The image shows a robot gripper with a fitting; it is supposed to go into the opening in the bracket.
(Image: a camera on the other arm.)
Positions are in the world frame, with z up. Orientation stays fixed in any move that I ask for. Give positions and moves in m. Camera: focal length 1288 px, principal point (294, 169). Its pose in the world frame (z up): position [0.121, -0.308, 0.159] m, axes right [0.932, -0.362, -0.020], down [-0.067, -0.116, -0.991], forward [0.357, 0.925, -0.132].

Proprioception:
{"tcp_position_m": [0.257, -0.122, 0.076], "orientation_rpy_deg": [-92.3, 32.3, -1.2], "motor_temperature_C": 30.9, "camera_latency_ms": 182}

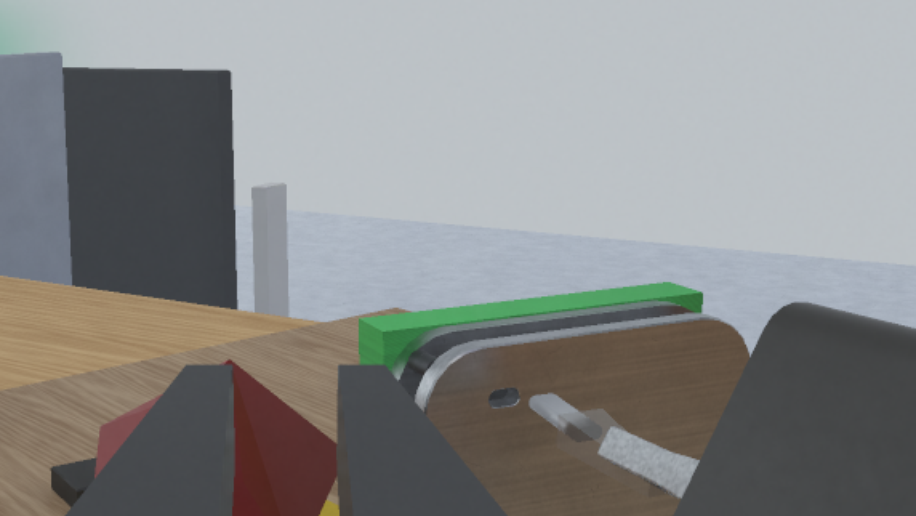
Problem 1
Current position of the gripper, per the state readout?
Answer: [0.257, -0.122, 0.076]
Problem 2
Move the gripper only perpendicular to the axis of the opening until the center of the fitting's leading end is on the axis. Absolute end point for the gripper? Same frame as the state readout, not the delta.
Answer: [0.255, -0.122, 0.073]
